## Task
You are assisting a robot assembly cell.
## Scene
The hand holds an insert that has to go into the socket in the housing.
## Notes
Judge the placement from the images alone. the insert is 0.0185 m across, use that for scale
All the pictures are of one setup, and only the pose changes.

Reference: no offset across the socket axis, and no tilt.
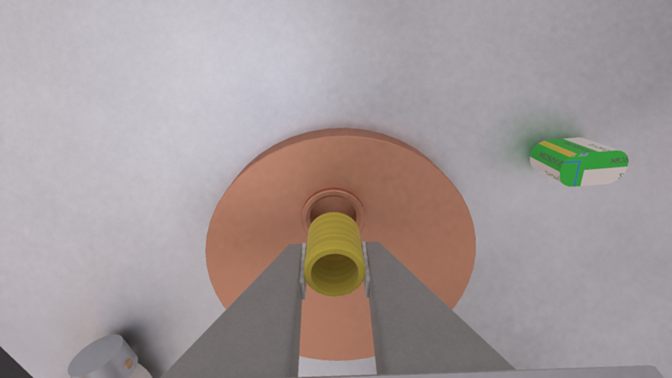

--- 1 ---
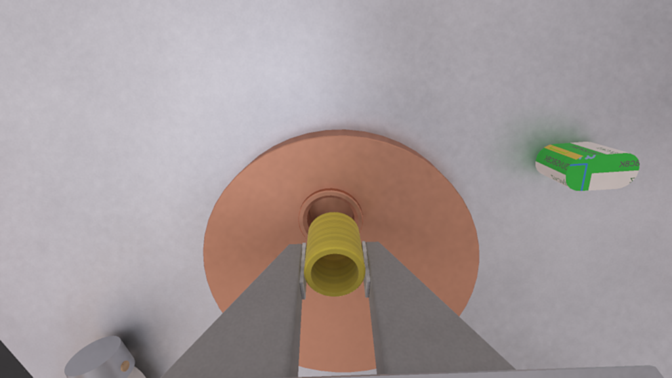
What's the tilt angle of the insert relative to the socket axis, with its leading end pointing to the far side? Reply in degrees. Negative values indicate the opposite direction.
-3

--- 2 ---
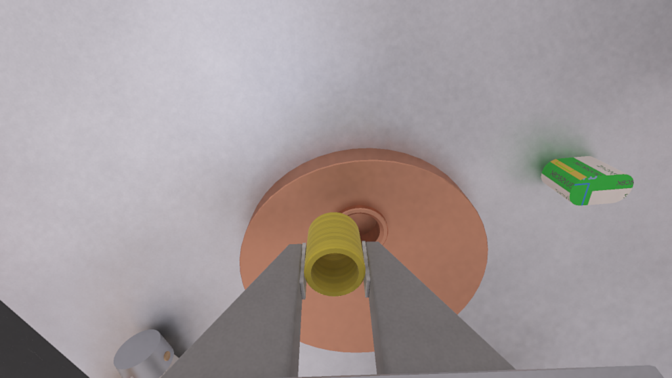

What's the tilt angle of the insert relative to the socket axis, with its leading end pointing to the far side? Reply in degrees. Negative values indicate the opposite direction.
5

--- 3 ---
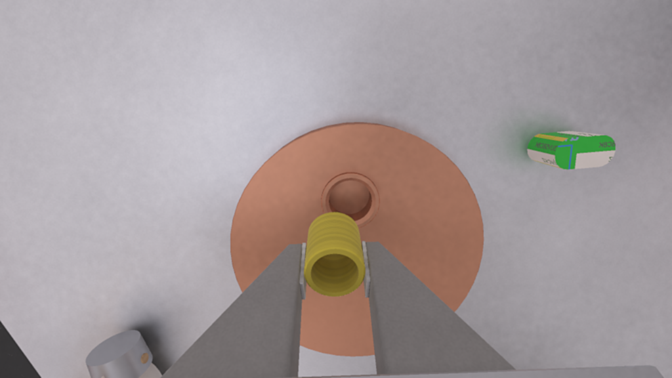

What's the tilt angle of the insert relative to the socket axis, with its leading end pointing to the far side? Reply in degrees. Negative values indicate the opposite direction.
-8

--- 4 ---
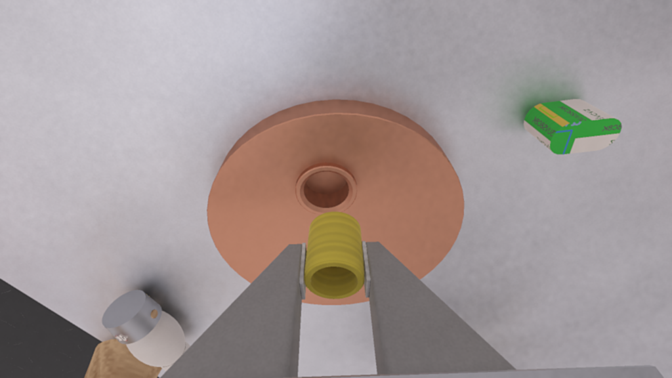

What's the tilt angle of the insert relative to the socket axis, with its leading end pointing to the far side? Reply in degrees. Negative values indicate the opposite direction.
0

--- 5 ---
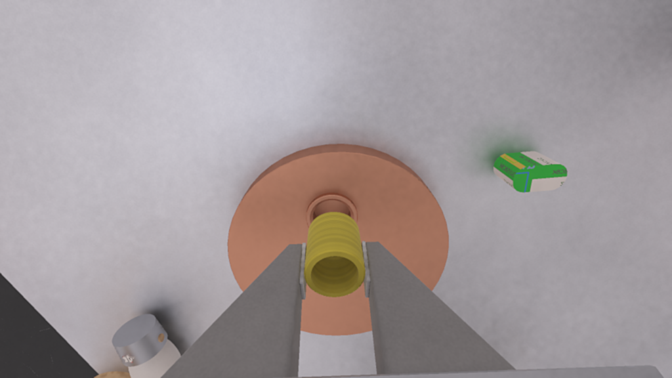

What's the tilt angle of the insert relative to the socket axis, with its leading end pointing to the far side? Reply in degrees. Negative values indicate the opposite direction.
-1

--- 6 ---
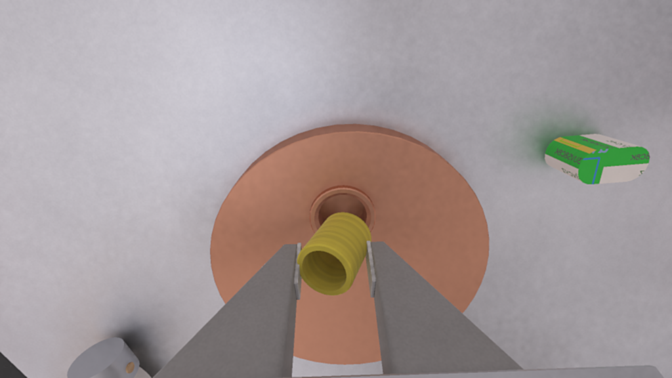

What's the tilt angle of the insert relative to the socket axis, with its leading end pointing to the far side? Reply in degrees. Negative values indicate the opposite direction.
2

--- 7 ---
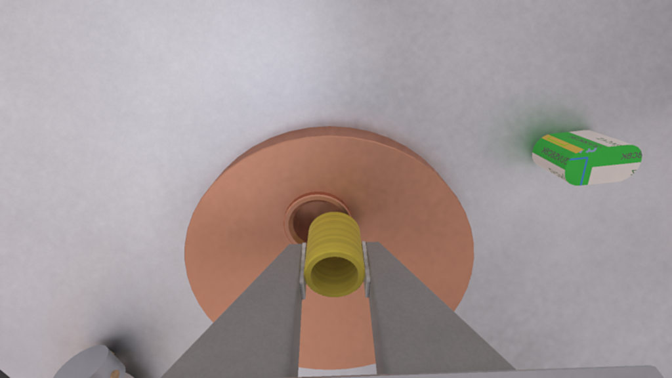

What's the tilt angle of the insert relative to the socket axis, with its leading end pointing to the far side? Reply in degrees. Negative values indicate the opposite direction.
-2
